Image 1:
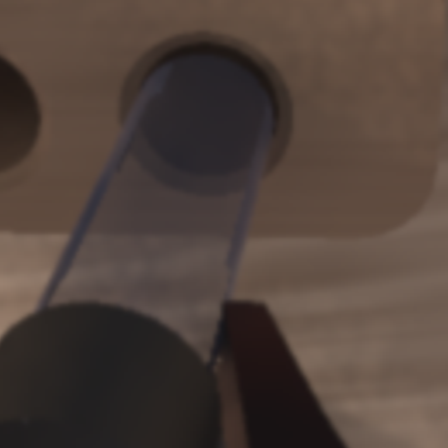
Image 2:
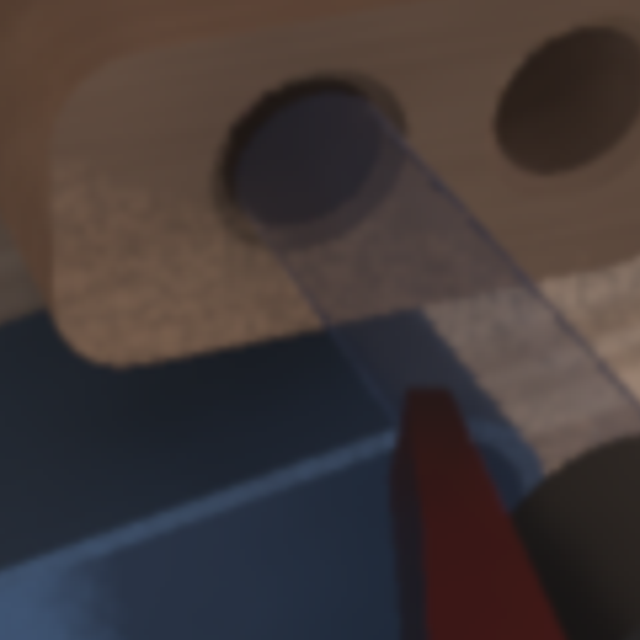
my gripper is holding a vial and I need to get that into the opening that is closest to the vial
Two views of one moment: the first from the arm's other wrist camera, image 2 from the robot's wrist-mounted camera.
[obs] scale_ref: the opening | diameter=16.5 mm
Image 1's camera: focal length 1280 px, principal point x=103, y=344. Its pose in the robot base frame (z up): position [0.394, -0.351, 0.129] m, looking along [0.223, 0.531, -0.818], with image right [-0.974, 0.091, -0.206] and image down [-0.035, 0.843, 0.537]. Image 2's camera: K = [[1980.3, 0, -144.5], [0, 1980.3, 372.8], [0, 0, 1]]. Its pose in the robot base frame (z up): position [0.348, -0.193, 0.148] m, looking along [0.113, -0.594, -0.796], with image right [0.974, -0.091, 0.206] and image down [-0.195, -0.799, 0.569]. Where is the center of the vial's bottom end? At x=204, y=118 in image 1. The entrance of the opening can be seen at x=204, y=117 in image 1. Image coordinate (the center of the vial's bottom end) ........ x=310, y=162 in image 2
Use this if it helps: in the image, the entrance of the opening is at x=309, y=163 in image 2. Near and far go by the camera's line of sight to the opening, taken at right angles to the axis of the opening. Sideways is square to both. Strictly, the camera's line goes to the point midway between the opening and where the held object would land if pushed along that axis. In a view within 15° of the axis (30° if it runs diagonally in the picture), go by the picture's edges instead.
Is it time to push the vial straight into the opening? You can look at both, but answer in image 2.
Yes. It's lined up and straight, so guide it straight in.
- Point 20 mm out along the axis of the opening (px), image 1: x=176, y=194
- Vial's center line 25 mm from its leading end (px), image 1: x=168, y=219
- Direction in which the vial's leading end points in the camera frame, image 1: [0.21, -0.54, 0.82]
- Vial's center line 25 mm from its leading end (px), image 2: x=423, y=302
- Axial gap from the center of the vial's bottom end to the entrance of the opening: 0.0 cm
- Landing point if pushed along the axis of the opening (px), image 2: x=310, y=161
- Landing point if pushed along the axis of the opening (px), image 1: x=204, y=118
